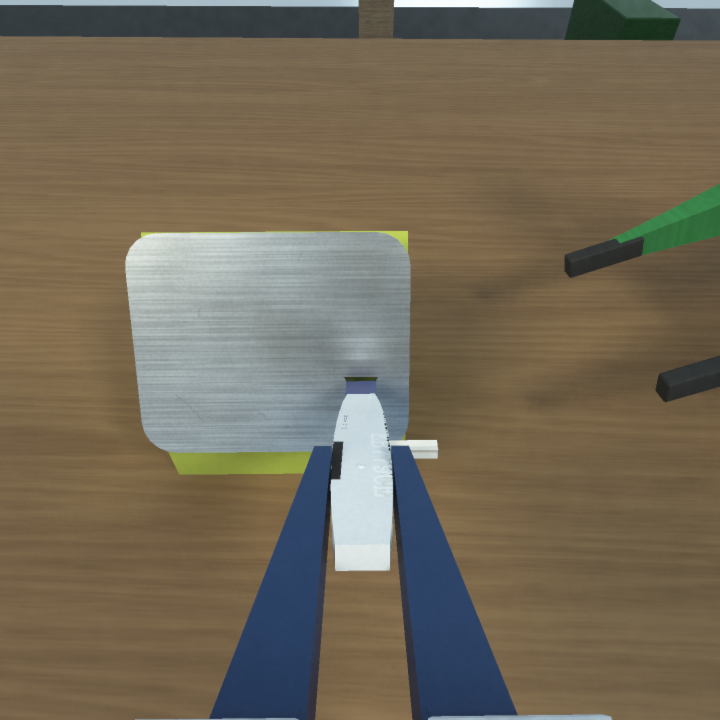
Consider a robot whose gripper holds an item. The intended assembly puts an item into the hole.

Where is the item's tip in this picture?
[361, 386]

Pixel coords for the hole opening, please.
[361, 383]

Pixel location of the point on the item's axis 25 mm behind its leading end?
[361, 415]

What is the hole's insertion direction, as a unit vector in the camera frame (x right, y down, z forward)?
[-0.01, -0.22, 0.98]

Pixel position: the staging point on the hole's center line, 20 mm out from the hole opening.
[361, 405]

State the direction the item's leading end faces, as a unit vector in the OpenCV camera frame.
[-0.01, -0.22, 0.98]

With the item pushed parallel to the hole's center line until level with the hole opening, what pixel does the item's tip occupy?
[361, 383]

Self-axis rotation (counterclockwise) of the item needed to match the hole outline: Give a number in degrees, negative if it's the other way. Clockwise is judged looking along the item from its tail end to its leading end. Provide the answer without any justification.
0.0
